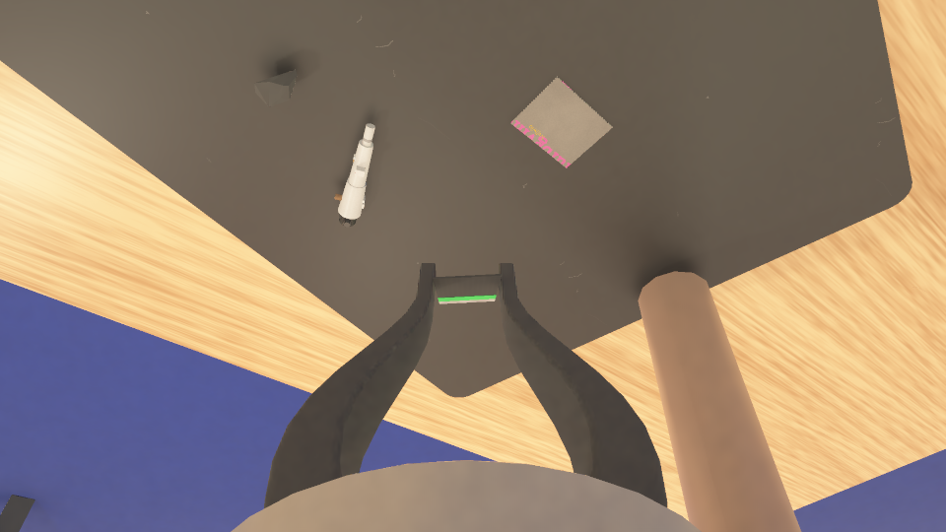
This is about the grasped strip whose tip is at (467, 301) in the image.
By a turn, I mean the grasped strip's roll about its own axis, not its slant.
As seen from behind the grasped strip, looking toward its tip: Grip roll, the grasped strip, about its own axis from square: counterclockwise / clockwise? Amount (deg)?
3° counterclockwise

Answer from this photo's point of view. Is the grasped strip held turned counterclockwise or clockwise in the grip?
Counterclockwise

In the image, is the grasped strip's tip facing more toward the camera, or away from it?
Away

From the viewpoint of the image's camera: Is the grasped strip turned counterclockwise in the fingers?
Yes
